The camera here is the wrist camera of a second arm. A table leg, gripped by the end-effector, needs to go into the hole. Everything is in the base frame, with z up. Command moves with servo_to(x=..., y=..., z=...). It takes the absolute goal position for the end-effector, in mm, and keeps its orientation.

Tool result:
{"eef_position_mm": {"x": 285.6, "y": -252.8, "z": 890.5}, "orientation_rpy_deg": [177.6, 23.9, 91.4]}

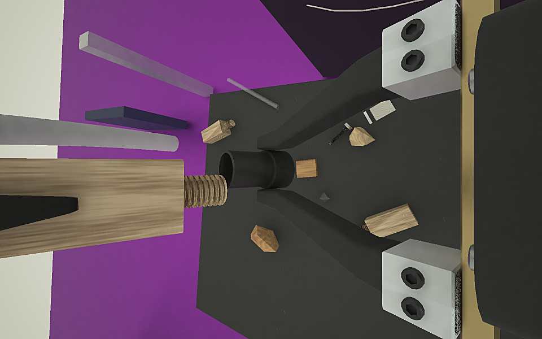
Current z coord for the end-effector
890.5 mm
